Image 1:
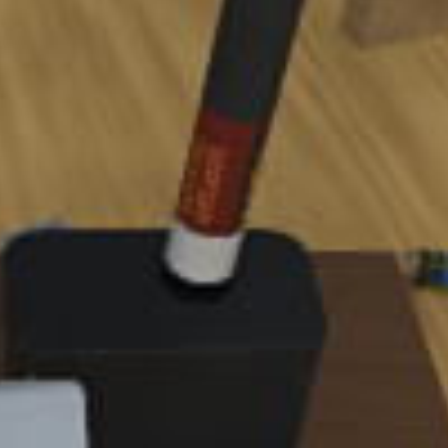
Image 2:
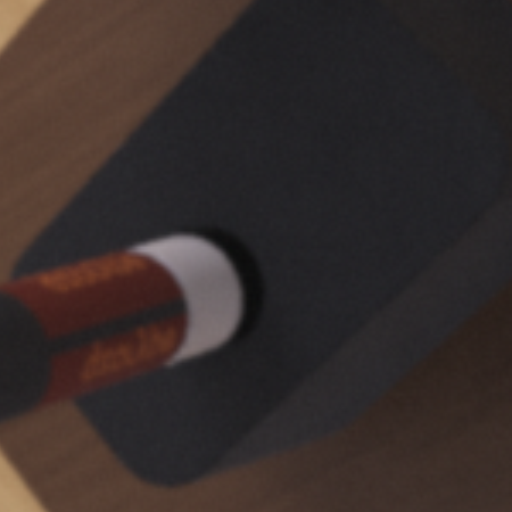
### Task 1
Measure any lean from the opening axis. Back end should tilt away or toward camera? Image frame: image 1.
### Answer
toward

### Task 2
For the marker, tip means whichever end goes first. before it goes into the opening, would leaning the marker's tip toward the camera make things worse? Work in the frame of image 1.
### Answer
yes

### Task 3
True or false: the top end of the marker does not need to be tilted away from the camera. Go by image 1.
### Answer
True

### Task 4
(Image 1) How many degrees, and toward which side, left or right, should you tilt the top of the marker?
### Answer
4.8 degrees, left
